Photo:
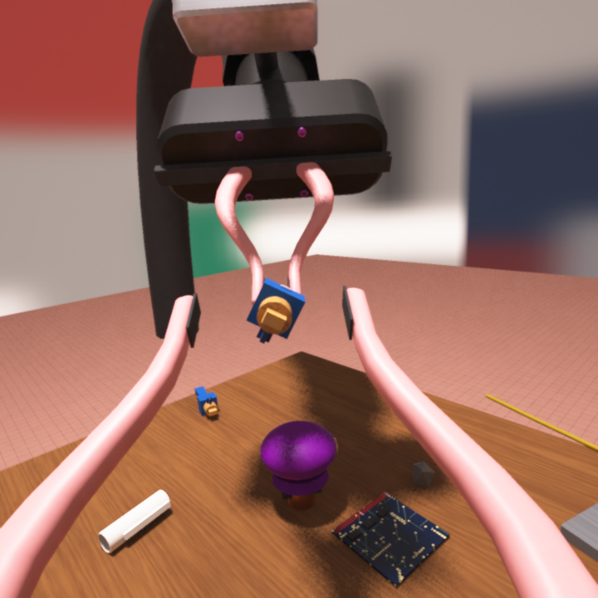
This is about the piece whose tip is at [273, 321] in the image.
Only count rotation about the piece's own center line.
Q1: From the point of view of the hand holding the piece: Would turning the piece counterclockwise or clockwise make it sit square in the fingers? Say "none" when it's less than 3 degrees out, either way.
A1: Clockwise
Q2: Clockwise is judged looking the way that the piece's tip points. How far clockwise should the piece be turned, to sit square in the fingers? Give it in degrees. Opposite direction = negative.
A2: 29
